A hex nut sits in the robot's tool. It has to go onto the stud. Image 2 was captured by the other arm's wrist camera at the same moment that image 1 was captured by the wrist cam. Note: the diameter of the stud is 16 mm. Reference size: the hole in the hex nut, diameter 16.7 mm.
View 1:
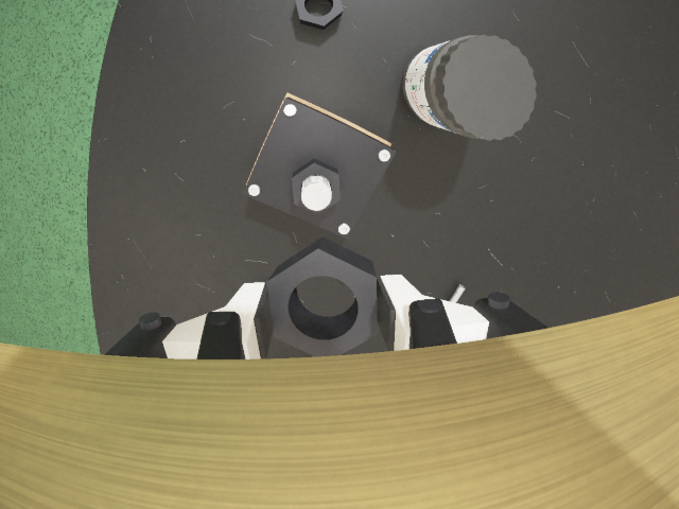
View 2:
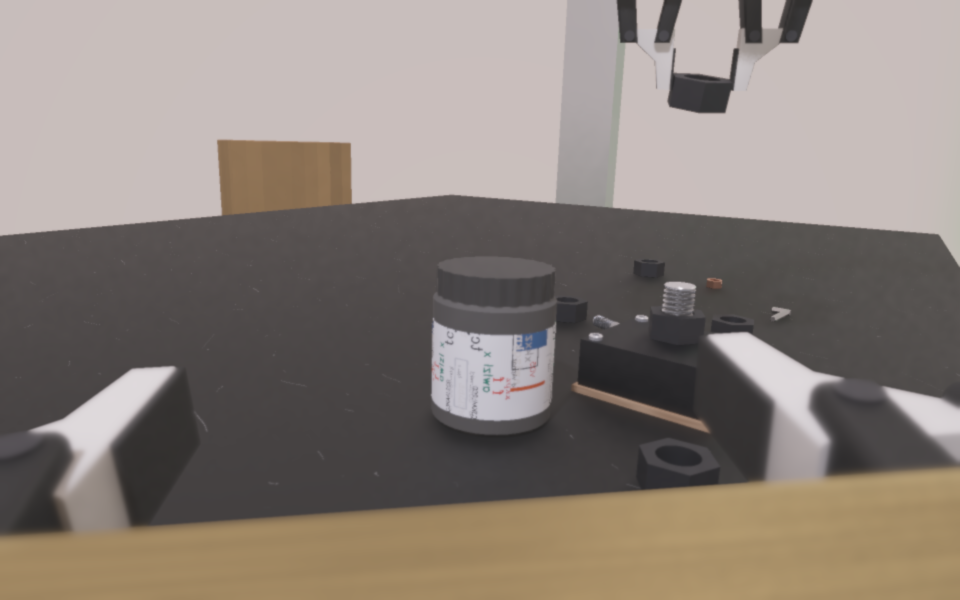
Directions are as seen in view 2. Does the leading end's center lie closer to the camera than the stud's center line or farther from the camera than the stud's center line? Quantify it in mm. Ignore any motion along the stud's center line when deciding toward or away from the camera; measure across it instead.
Closer, 0.9 mm

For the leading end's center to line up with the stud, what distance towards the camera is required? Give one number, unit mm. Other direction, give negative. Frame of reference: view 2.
-0.9

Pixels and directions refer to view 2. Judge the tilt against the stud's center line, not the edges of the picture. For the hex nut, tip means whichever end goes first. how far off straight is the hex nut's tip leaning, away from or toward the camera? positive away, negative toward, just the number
+12°

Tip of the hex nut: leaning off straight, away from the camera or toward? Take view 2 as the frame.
Away
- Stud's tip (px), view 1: [316, 197]
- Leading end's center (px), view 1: [326, 289]
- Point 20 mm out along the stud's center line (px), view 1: [316, 210]
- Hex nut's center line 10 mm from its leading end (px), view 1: [324, 303]
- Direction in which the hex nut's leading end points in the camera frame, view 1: [0.03, -0.25, 0.97]
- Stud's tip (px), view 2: [680, 284]
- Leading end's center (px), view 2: [695, 107]
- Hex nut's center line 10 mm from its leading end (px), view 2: [700, 85]
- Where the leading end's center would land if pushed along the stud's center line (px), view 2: [676, 284]
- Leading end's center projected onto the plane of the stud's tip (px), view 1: [320, 195]

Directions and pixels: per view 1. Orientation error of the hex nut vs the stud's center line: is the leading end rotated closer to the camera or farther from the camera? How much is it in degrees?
Farther, 13°

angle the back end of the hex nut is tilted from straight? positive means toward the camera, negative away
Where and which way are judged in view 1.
+13°

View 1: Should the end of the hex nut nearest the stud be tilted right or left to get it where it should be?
left

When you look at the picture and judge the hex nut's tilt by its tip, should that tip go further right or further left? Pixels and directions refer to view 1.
The tip should go further left.

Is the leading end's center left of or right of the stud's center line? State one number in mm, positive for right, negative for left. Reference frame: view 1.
1.8

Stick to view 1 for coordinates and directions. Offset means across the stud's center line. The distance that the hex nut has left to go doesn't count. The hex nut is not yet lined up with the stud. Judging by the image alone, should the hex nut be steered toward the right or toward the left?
Toward the left
